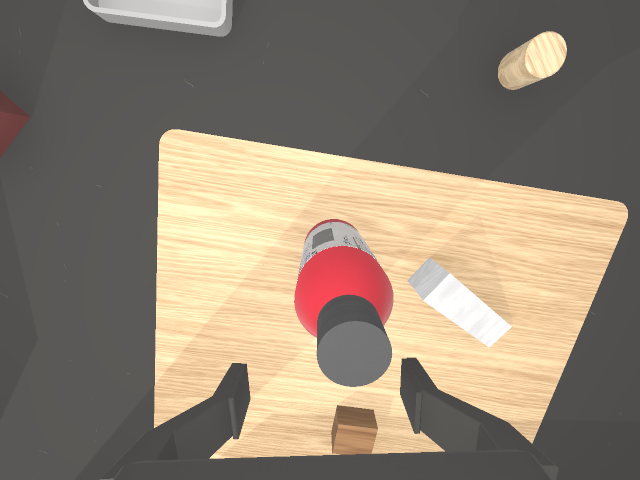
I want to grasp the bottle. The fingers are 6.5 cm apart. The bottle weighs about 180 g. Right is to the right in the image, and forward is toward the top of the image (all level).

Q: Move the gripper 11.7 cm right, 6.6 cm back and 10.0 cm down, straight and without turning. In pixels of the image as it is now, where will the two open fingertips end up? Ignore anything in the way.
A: (423, 359) and (501, 357)

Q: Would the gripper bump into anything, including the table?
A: No

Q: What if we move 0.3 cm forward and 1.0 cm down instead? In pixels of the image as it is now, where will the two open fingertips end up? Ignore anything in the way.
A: (253, 358) and (394, 354)

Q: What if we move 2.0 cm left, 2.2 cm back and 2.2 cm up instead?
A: (185, 476) and (360, 471)

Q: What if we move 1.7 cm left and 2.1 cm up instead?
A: (187, 422) and (368, 417)
